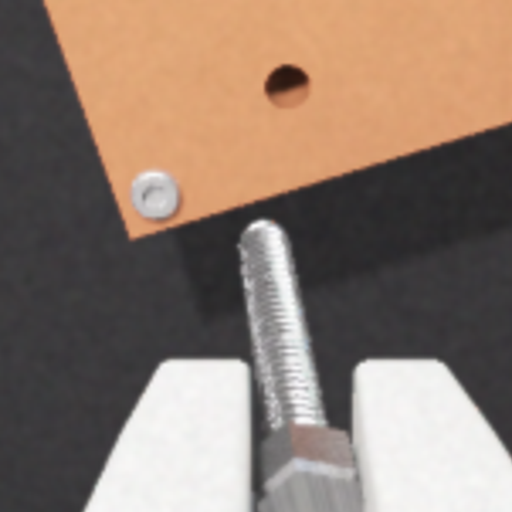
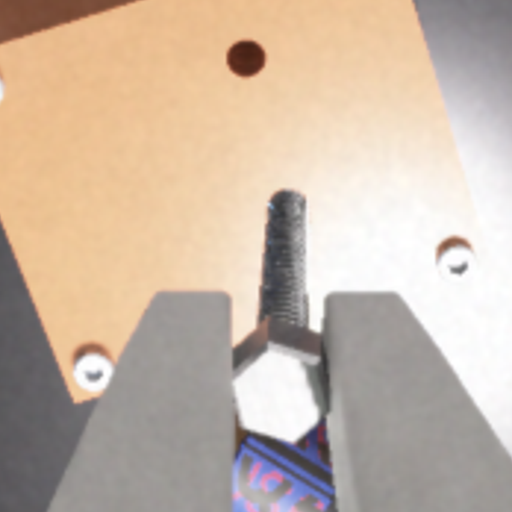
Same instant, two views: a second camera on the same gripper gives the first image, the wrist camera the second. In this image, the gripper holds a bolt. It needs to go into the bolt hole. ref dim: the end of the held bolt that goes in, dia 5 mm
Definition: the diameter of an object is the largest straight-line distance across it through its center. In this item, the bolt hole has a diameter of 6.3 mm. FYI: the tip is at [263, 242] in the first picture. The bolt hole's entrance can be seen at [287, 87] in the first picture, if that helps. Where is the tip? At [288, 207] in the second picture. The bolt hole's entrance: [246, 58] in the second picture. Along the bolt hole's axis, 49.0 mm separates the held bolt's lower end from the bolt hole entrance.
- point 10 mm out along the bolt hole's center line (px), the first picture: [290, 110]
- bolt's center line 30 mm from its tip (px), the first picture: [297, 440]
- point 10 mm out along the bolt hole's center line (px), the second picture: [247, 82]
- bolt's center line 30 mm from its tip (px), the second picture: [282, 344]
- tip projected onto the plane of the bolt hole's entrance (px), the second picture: [271, 56]
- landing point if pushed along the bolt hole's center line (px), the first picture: [259, 89]
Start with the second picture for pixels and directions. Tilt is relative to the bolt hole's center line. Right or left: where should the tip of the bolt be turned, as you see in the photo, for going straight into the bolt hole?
left
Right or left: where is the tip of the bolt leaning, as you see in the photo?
right
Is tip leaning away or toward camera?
away
